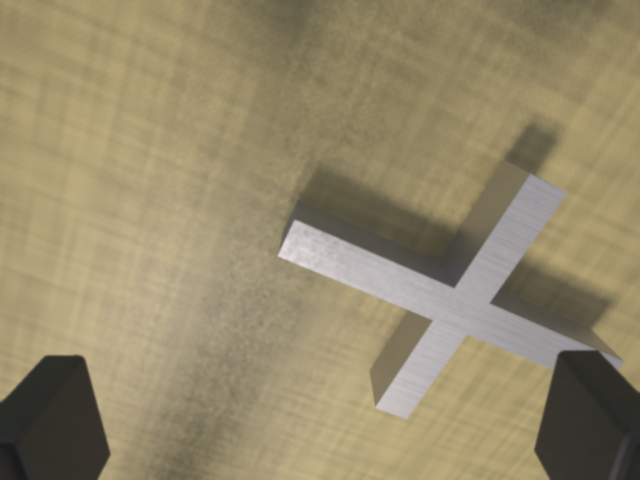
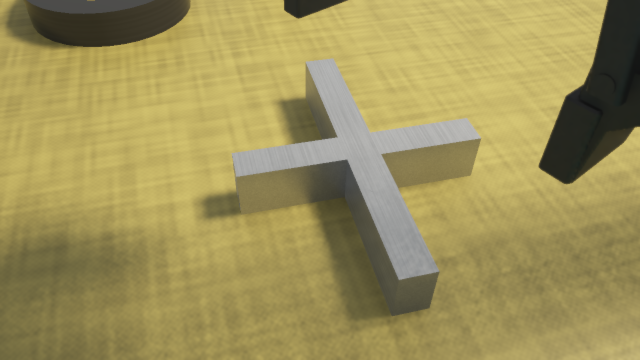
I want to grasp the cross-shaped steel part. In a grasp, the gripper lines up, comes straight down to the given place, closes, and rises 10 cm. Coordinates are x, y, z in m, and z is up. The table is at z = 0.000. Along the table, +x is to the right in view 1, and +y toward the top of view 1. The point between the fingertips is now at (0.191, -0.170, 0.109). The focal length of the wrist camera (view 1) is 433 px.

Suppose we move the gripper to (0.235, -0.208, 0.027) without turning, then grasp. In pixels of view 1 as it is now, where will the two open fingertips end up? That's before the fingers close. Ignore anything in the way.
(319, 328) and (535, 326)

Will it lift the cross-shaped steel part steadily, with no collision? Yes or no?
No

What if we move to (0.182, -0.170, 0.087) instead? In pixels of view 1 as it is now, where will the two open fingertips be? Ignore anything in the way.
(102, 339) and (460, 336)

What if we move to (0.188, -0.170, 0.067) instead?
(156, 297) and (460, 294)

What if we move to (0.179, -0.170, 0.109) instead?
(38, 407) and (482, 403)
